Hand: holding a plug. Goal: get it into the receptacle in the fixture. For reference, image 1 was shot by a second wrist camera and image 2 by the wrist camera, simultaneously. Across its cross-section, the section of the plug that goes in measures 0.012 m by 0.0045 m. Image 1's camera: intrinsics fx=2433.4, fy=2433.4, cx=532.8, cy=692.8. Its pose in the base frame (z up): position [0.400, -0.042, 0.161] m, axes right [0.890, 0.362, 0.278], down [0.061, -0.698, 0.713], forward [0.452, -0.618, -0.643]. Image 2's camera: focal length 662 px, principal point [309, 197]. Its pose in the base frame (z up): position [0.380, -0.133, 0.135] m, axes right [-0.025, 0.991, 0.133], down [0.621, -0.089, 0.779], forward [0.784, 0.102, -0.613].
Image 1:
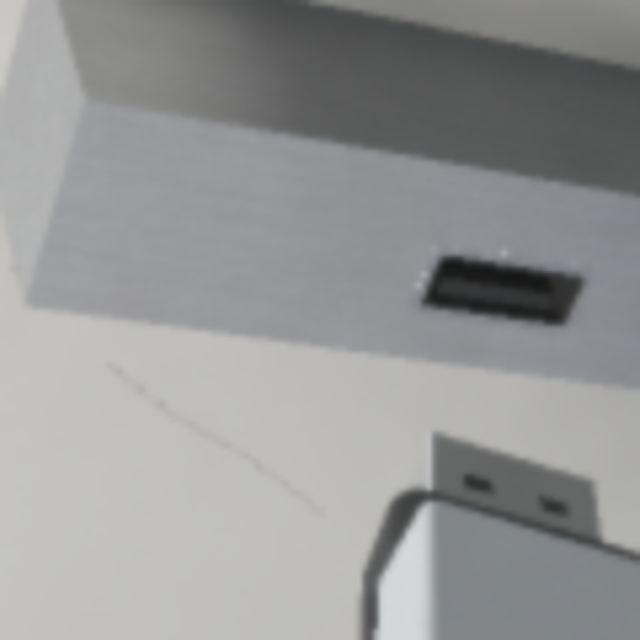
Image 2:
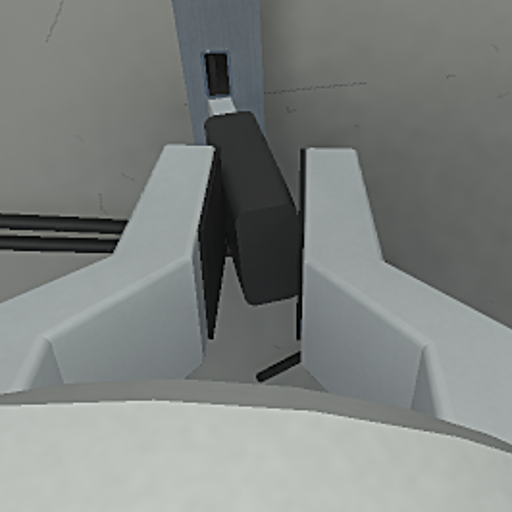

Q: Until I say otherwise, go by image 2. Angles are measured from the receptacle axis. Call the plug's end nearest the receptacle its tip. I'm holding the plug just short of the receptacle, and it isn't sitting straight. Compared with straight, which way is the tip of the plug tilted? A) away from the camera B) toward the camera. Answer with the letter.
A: A

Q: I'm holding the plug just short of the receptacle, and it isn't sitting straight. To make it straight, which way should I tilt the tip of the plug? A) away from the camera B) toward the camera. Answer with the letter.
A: B

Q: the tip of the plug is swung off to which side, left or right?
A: left

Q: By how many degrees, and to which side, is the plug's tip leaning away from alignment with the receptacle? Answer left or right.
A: 7 degrees, left

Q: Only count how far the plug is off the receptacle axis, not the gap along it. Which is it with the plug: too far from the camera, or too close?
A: Too close to the camera, 7.5 mm.

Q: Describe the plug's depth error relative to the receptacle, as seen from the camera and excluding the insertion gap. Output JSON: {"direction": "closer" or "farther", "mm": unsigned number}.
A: {"direction": "closer", "mm": 7.5}
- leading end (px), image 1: [502, 481]
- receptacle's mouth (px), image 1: [504, 290]
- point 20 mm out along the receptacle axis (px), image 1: [580, 462]
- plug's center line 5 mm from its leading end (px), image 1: [504, 518]
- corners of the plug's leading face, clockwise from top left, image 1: [429, 428], [596, 479], [573, 533], [408, 484]
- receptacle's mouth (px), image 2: [217, 74]
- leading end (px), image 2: [222, 126]
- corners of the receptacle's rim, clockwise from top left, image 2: [203, 53], [226, 51], [230, 94], [209, 95]
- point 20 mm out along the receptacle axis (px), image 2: [222, 139]
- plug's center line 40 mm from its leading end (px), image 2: [267, 248]
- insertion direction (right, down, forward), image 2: [-0.13, -0.78, 0.61]
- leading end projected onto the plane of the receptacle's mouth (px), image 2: [217, 47]
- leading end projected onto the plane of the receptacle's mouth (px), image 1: [416, 271]

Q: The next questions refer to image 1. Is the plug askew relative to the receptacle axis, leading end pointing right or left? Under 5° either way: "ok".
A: right

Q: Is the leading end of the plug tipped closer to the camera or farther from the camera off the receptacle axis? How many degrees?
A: farther, 18°

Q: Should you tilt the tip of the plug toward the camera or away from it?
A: toward
